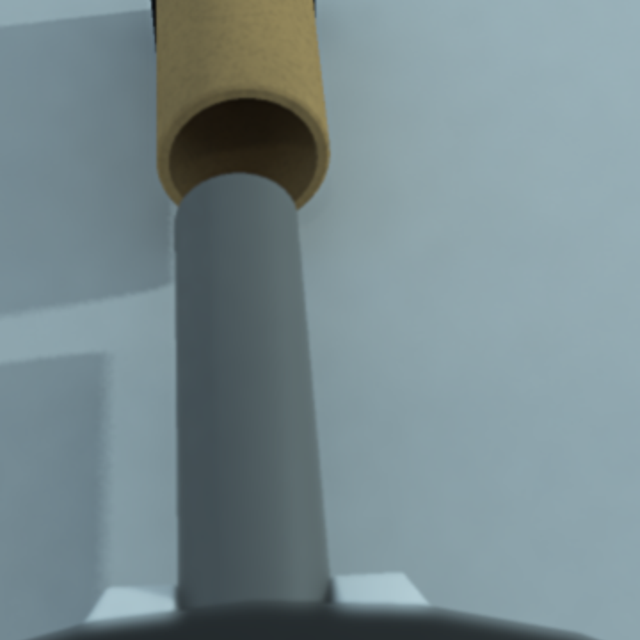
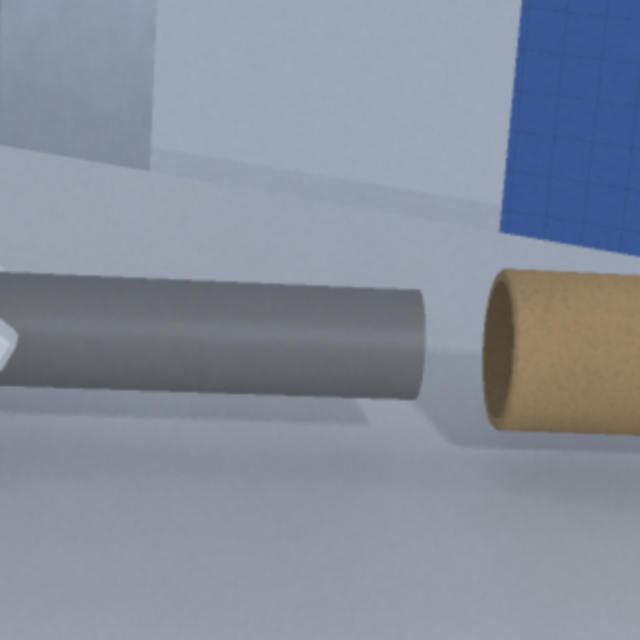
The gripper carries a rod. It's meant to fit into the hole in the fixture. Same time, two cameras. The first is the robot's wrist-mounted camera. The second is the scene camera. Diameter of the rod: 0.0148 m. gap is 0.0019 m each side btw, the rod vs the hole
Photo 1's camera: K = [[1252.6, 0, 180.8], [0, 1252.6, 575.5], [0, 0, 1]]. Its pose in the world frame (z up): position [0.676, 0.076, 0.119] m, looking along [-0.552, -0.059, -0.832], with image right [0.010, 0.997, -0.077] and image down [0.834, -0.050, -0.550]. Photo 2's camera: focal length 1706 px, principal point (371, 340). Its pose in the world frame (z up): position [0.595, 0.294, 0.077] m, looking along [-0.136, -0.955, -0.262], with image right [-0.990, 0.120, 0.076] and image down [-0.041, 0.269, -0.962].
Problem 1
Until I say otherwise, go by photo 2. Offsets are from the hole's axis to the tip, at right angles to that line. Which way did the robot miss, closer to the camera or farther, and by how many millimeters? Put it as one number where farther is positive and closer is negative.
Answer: +1 mm
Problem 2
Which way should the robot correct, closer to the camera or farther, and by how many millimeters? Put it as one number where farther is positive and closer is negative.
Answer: -1 mm
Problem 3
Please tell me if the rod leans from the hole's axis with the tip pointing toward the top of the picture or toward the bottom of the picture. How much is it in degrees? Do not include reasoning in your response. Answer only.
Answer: 0°
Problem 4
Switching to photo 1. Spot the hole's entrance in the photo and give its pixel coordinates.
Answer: (243, 162)
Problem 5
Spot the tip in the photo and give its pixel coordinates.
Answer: (236, 223)
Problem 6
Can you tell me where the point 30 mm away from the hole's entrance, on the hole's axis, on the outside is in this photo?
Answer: (253, 338)
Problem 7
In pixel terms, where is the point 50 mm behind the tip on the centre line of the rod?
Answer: (253, 571)
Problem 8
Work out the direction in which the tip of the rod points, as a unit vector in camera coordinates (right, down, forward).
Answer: [-0.01, -0.84, 0.55]
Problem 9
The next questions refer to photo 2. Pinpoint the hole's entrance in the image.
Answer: (497, 349)
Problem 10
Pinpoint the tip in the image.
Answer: (416, 344)
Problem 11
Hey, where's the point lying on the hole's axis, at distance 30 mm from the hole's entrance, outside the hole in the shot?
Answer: (275, 340)
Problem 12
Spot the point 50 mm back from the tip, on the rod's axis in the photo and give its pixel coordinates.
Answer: (37, 330)
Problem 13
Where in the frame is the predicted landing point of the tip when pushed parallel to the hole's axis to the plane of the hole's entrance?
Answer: (496, 348)
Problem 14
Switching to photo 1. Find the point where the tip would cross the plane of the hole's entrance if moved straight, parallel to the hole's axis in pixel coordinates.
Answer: (233, 164)
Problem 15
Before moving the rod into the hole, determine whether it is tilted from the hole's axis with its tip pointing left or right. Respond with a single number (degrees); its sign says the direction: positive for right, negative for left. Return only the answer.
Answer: 0
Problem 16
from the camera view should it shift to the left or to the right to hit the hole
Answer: to the right
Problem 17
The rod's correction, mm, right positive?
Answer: 1 mm
